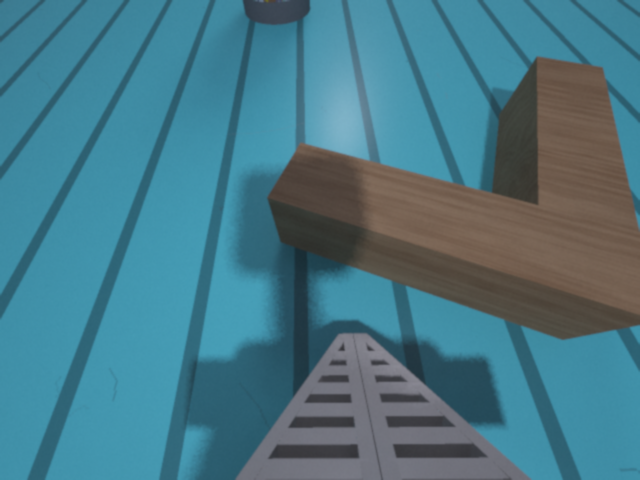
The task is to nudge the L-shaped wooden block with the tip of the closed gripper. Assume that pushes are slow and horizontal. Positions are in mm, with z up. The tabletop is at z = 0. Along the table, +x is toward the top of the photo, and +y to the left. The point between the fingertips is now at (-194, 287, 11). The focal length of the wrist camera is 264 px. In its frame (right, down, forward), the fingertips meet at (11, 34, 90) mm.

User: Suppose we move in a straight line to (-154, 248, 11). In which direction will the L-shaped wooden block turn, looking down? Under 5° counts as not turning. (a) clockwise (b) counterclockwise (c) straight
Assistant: c

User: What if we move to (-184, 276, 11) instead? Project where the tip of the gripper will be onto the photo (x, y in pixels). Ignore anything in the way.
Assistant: (382, 311)

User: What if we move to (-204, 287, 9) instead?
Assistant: (354, 376)
